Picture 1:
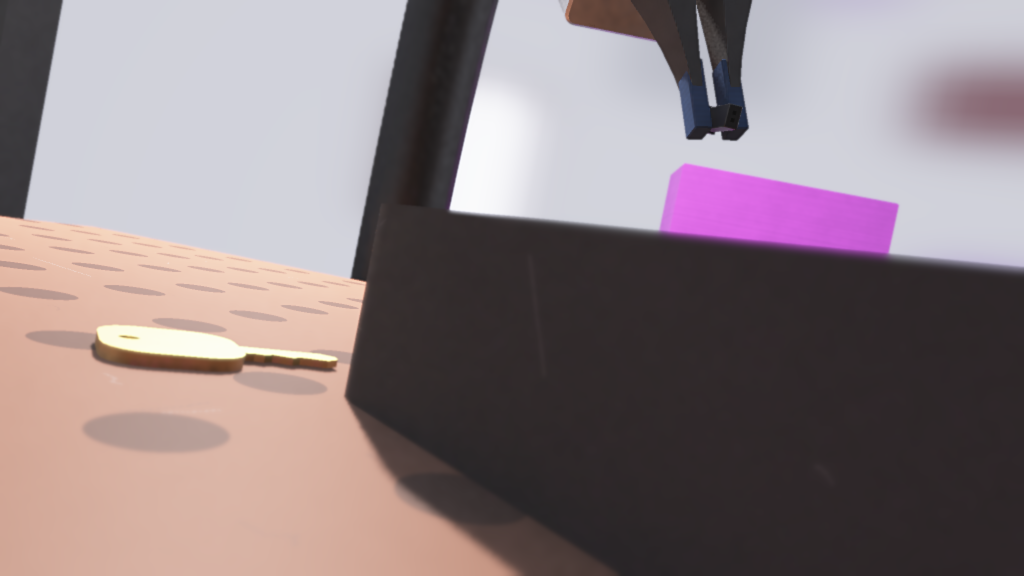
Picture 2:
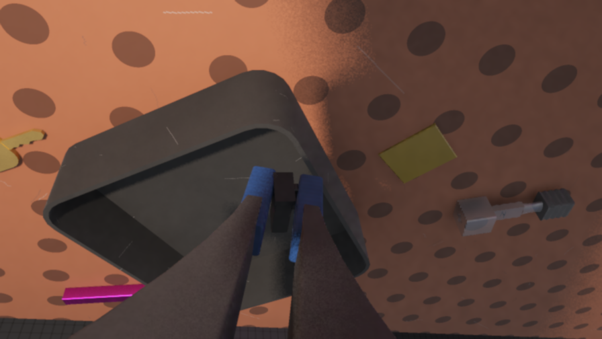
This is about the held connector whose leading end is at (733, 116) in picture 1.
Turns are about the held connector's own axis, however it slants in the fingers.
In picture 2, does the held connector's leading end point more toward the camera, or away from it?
away
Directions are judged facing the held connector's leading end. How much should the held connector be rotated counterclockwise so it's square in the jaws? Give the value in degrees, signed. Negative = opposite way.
12
